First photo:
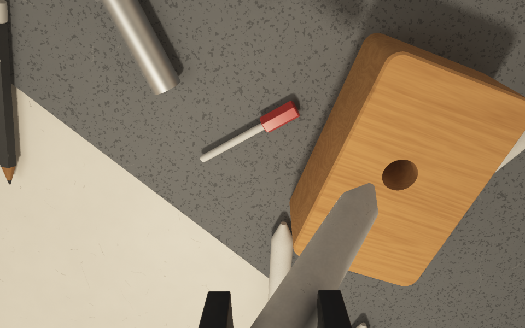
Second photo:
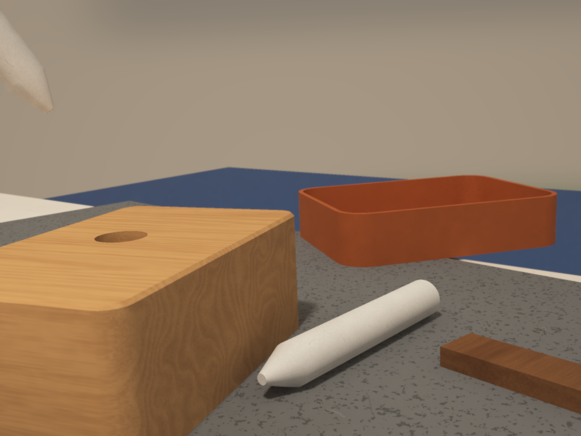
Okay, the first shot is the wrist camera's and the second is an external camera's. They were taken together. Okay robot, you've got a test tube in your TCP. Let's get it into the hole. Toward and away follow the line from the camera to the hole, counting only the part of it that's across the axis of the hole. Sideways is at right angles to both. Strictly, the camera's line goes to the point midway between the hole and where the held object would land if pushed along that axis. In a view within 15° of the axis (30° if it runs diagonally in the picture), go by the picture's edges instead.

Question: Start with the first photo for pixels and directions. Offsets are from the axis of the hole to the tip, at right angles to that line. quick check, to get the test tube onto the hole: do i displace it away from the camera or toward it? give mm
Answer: away from the camera, 27.7 mm
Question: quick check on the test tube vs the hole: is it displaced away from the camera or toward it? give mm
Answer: toward the camera, 27.7 mm
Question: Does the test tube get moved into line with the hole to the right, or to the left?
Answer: right
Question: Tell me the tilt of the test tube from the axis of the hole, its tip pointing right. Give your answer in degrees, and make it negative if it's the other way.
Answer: 30
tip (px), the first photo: [370, 187]
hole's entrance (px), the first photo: [399, 175]
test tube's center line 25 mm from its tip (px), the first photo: [344, 229]
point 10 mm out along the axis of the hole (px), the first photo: [406, 186]
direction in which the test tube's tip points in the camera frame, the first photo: [0.52, -0.51, 0.69]
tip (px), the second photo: [50, 110]
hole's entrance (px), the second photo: [121, 236]
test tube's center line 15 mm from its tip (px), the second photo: [21, 72]
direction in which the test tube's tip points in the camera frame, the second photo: [0.55, 0.79, 0.27]
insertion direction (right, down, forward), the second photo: [0.04, 0.98, 0.20]
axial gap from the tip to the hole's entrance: 40.0 mm
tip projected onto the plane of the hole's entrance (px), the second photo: [62, 227]
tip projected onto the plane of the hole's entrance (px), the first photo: [350, 141]
